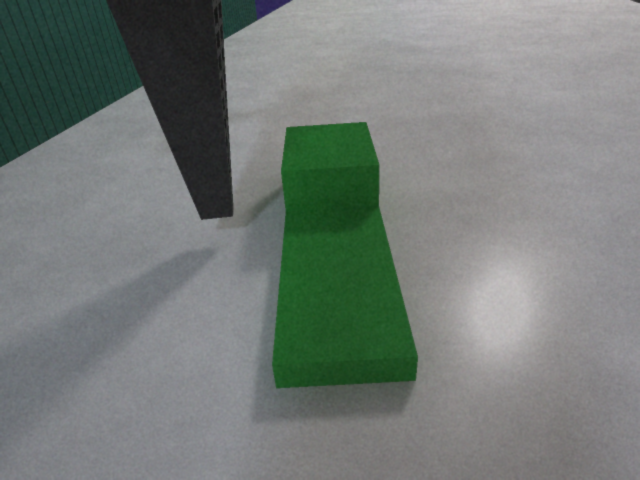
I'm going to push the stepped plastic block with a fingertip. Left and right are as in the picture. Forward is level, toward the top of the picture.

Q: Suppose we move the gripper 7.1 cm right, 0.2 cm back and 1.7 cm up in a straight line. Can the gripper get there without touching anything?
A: No
